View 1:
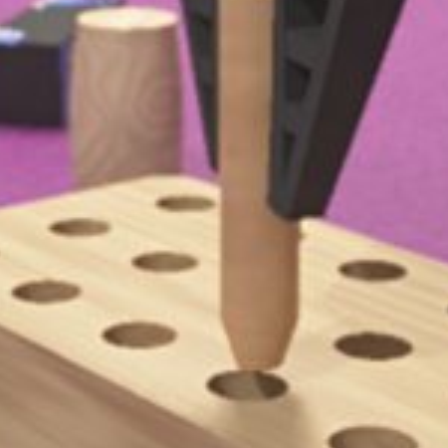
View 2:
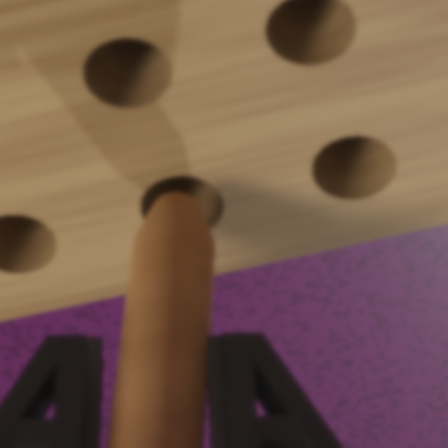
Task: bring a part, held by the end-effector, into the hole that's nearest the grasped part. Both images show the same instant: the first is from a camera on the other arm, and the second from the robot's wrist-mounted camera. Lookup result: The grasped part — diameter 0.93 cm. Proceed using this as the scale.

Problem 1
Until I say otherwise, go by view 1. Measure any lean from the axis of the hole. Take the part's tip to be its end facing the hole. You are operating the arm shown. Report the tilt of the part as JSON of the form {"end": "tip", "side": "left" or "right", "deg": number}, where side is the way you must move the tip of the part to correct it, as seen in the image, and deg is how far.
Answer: {"end": "tip", "side": "left", "deg": 2}
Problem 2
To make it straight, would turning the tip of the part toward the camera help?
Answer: No
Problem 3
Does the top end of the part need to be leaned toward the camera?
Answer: Yes
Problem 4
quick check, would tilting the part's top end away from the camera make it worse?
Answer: yes
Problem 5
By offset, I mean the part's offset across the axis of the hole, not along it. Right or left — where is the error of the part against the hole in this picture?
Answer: Right
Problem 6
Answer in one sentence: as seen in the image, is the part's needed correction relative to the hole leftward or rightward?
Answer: Its needed correction is leftward.
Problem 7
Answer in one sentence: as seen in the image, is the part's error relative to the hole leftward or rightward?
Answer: Its error is rightward.
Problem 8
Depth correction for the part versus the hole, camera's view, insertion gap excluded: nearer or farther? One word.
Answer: nearer
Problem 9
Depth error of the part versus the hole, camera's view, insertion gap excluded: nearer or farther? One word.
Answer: farther
